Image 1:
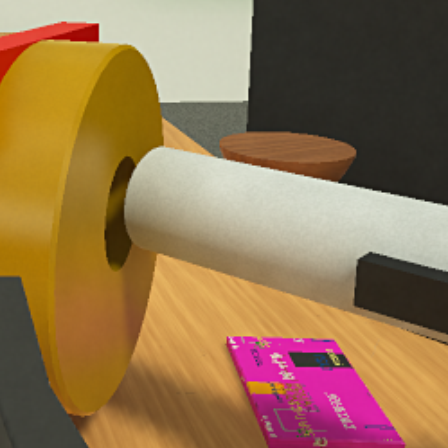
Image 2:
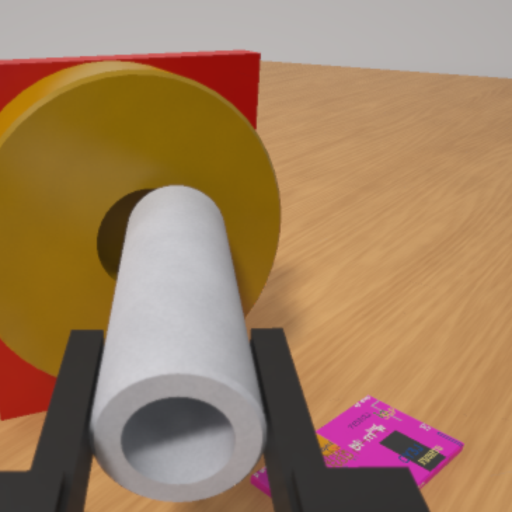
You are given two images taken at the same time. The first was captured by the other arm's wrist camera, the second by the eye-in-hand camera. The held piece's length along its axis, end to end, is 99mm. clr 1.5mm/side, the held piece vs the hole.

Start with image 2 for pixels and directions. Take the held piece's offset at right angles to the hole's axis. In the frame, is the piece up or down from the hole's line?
It's up from the line in the frame.
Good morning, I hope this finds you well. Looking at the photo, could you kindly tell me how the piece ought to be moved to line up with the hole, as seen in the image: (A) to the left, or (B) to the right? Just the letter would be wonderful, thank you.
A
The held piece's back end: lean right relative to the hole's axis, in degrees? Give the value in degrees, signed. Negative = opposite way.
-20
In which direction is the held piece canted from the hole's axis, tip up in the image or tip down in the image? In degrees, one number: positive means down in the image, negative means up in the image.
-1
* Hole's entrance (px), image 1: (122, 213)
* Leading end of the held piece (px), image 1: (155, 197)
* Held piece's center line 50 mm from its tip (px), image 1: (315, 239)
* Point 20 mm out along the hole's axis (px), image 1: (189, 222)
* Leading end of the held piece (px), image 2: (176, 234)
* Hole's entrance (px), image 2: (147, 240)
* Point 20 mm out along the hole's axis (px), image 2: (168, 263)
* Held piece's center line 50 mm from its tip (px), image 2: (176, 308)
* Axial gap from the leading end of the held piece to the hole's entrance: 8.0 mm
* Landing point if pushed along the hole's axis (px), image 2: (167, 226)
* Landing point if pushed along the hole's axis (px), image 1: (129, 194)
